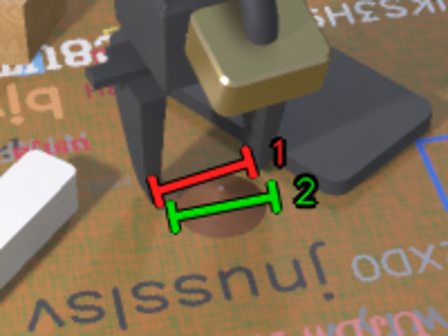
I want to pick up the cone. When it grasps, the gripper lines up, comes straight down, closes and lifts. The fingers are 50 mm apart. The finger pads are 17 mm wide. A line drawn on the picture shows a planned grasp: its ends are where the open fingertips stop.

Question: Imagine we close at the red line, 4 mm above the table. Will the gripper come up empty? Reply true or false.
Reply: true
